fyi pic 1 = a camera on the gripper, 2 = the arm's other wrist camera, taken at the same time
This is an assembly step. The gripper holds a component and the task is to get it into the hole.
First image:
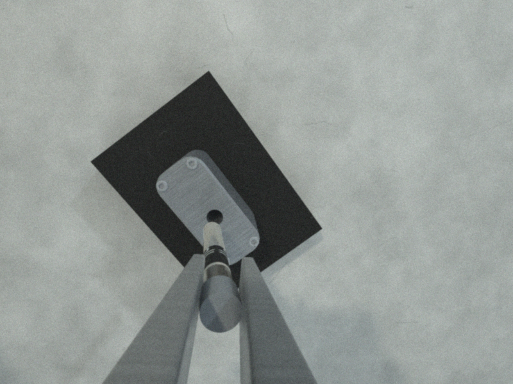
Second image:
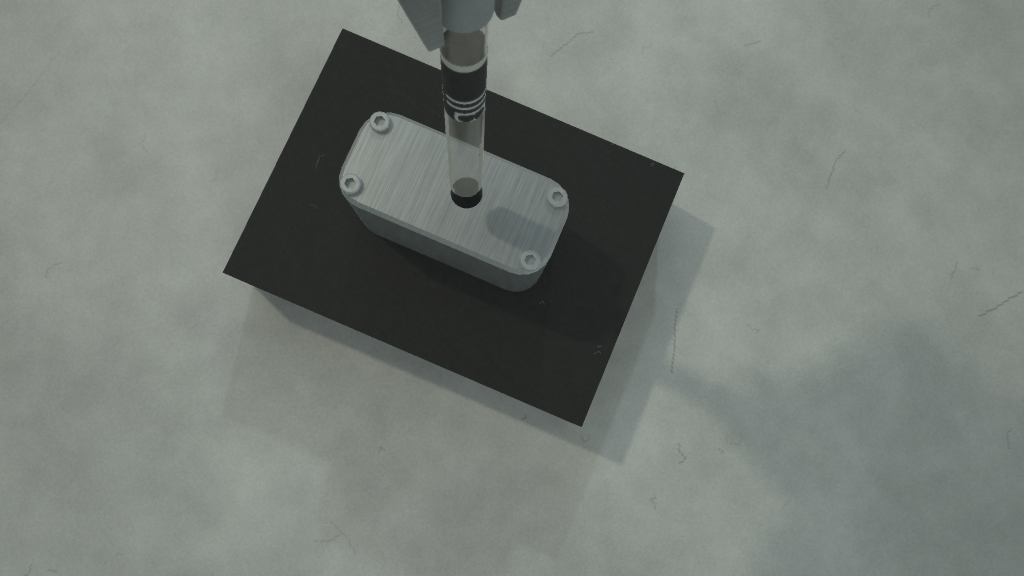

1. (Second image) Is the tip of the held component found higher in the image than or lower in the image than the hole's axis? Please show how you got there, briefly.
Tip at (465, 183), hole at (466, 192)
Gap along the axis ≈ 17.7 mm
Pushed straight in, it lands at (467, 198)
Its miss has a component of 5.6 px down in the image
Scale that way ≈ 3.1 px/mm
Offset = 5.6 / 3.1 = 1.8 mm
=> lower

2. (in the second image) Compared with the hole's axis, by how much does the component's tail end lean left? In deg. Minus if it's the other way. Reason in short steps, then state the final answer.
Tip at (465, 183)
50 mm back along its center line: (464, 94)
If it were straight, that would be at (461, 121)
The difference has a component of 3.0 px right
At about 4.47 px/mm, that's 3.0 / 4.47 = 0.7 mm
Its tail end leans asin(0.7 / 50) = 1° that way, so its tip points left
=> -1

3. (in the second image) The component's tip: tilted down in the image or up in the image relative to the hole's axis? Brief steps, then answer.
Tip at (465, 183)
50 mm back along its center line: (464, 94)
If it were straight, that would be at (461, 121)
The difference has a component of 27.7 px up in the image
At about 4.28 px/mm, that's 27.7 / 4.28 = 6.5 mm
Its tail end leans asin(6.5 / 50) = 7° that way, so its tip points down in the image
=> down
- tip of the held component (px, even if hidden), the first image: (212, 229)
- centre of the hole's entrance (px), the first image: (214, 217)
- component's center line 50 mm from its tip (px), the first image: (215, 259)
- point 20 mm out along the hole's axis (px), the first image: (213, 228)
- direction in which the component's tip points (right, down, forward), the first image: [-0.16, -0.12, 0.98]
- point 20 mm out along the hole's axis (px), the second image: (465, 174)
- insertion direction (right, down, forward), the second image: [-0.04, 0.13, 0.99]
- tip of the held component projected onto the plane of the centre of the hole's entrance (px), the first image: (213, 220)

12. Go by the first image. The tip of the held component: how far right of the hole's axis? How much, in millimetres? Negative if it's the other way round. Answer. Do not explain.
-0.6
